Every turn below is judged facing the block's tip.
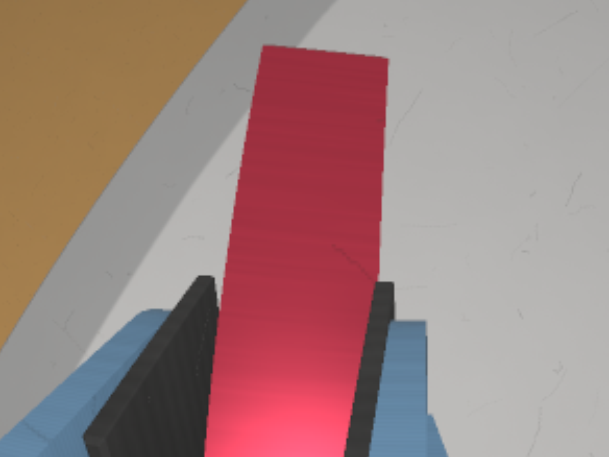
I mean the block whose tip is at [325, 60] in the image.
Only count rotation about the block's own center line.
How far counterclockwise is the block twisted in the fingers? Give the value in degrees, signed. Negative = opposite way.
10.5
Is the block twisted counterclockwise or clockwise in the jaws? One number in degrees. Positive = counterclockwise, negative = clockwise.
10.5
